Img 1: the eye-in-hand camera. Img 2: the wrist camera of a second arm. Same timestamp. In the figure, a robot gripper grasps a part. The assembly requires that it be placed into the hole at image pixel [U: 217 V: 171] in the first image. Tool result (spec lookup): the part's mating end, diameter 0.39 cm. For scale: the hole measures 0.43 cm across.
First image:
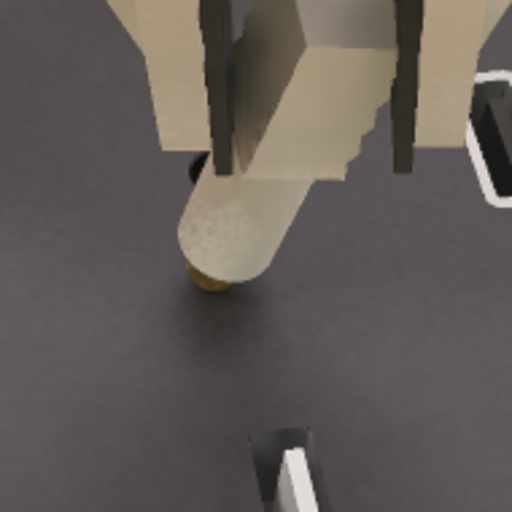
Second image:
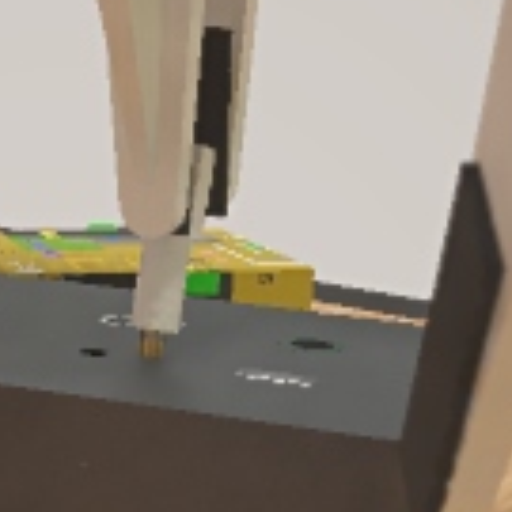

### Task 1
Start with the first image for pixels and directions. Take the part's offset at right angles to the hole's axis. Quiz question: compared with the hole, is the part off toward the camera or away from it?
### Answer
Toward it
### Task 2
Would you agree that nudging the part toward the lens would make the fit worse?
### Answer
Yes
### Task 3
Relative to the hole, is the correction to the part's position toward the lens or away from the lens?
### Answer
Away from the lens
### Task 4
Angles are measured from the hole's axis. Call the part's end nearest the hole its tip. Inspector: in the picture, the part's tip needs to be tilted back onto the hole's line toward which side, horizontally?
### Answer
Right
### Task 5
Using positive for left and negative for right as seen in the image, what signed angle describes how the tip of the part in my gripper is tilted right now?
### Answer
11°
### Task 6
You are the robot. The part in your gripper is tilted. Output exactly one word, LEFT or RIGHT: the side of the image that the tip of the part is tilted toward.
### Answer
LEFT
